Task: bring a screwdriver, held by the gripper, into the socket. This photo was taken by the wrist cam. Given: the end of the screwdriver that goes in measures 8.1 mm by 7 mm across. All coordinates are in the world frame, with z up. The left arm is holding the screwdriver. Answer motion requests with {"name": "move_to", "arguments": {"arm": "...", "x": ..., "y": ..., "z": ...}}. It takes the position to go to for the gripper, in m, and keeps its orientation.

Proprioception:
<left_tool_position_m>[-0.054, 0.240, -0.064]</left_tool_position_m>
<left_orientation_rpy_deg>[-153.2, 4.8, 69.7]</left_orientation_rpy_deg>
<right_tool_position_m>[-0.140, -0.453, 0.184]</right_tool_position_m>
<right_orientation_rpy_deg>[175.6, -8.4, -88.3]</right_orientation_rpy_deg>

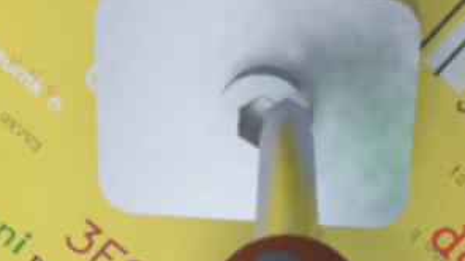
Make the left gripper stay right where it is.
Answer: {"name": "move_to", "arguments": {"arm": "left", "x": -0.054, "y": 0.240, "z": -0.064}}
